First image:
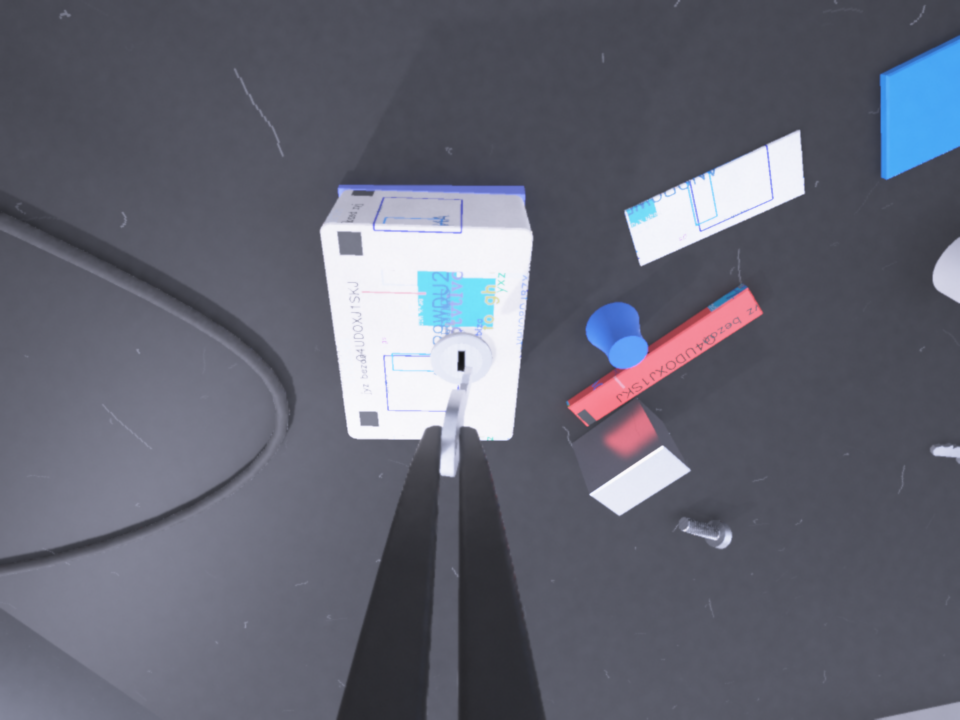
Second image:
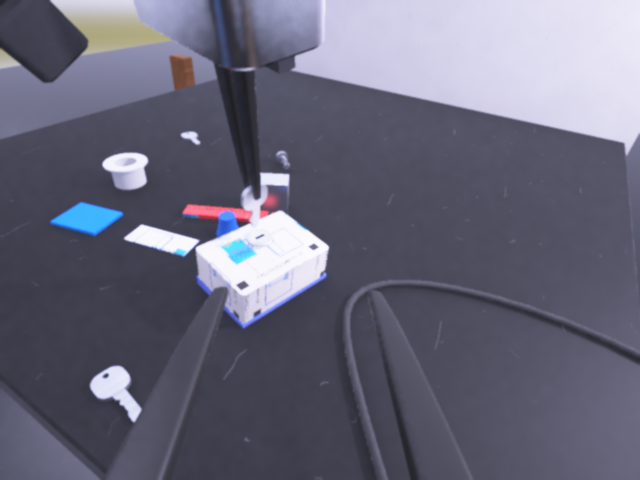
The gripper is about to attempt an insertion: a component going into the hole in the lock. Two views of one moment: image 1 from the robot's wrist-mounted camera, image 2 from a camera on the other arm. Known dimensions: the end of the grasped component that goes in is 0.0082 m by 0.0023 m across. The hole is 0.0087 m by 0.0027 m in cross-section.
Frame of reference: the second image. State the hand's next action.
Tilt the component's rear end 10° further from the camera, pivoting on its leading end. Move the component 4.5 mm to the right. Then guide it straight in.

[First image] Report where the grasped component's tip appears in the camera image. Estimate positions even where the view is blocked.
(469, 370)

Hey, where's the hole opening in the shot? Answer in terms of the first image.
(461, 361)

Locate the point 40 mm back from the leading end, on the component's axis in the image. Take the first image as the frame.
(449, 448)

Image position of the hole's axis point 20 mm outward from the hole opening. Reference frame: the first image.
(461, 399)

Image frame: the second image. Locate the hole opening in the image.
(259, 236)

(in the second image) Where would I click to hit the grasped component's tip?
(254, 227)

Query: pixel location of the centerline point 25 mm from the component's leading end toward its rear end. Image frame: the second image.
(254, 204)

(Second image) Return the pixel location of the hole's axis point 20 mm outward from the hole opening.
(260, 216)

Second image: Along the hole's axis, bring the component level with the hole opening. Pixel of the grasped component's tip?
(254, 236)

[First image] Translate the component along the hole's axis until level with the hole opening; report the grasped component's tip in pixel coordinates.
(469, 352)

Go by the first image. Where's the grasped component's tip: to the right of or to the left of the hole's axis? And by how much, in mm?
right, 2.7 mm

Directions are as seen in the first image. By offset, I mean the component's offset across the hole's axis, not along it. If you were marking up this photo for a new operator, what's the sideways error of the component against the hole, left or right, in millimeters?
Right, 2.7 mm
